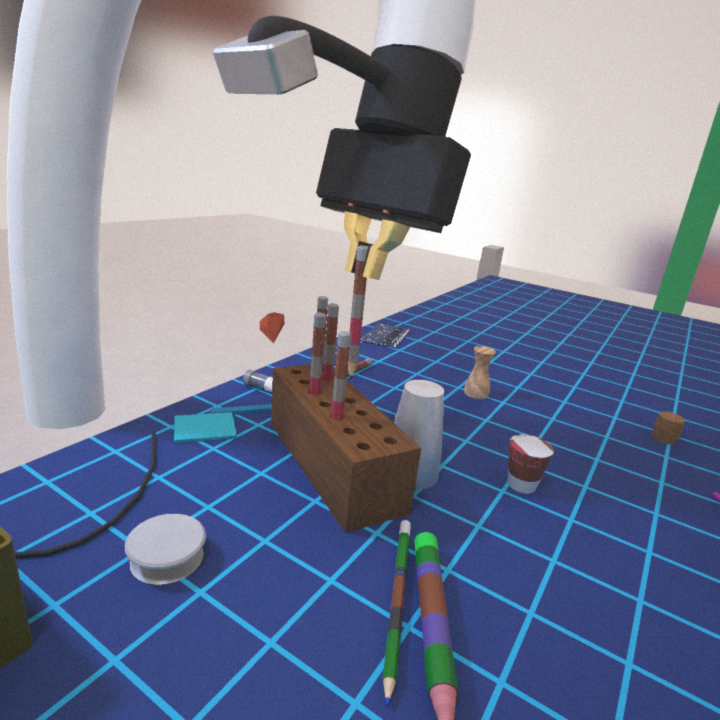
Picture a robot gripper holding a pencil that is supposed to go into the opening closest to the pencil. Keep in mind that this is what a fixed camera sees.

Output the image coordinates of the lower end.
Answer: (350, 379)
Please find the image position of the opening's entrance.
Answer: (349, 400)
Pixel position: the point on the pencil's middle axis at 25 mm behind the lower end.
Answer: (353, 351)
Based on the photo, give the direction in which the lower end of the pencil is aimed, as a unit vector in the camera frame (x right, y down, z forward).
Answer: [-0.09, 0.92, 0.38]
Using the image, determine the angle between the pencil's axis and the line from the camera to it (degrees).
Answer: 65.5 degrees
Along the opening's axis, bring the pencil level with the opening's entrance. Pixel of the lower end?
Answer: (348, 400)
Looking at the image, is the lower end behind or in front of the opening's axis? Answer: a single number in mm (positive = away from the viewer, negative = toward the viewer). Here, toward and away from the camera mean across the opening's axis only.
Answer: 0
